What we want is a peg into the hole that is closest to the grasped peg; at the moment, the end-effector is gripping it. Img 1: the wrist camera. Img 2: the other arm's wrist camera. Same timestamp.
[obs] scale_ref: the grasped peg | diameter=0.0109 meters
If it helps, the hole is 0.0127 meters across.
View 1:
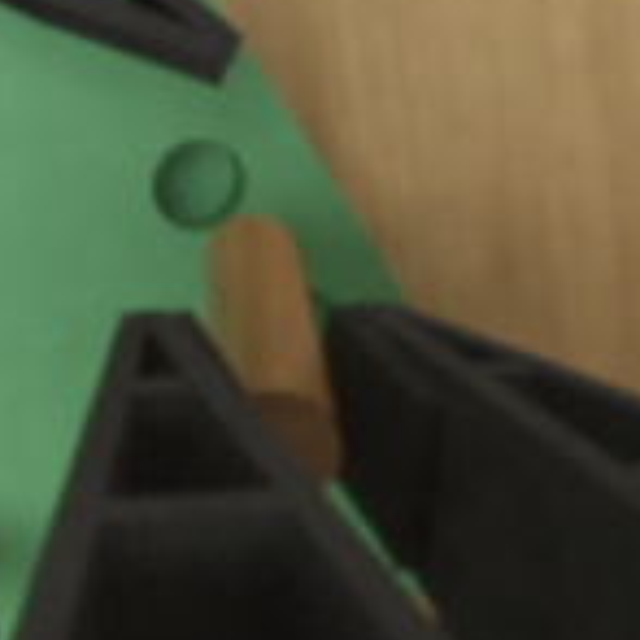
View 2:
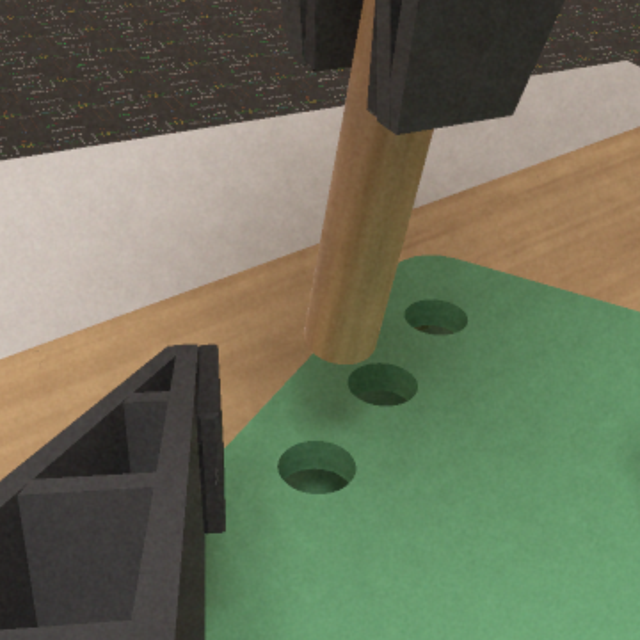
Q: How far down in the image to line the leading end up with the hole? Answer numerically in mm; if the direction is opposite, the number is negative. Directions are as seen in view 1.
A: -3.3

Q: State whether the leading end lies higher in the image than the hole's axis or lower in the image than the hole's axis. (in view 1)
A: lower
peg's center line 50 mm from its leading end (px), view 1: (271, 426)
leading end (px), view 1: (249, 259)
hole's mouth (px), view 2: (317, 466)
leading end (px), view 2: (340, 337)
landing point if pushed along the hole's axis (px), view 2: (332, 457)

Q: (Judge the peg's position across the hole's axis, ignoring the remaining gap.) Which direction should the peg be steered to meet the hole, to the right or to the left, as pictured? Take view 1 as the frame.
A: It should be steered to the left.

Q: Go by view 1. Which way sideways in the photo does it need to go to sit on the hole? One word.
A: left
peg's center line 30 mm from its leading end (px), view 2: (377, 169)
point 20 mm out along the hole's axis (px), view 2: (321, 367)
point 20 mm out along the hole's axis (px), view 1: (235, 223)

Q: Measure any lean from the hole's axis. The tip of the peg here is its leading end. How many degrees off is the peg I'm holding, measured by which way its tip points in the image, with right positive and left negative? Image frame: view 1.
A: 12°

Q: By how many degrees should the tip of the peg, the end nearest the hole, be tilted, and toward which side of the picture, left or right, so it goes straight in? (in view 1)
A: 12° to the left
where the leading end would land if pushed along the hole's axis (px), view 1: (205, 209)
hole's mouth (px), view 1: (199, 185)
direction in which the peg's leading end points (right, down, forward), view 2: [-0.15, 0.64, 0.75]
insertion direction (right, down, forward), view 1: [-0.12, -0.38, 0.92]

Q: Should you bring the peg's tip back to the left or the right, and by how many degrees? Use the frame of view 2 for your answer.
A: The right, 6°

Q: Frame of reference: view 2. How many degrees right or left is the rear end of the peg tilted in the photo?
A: 6° right.

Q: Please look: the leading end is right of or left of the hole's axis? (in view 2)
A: right

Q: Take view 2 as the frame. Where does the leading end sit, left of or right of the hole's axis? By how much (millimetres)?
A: right, 2.5 mm
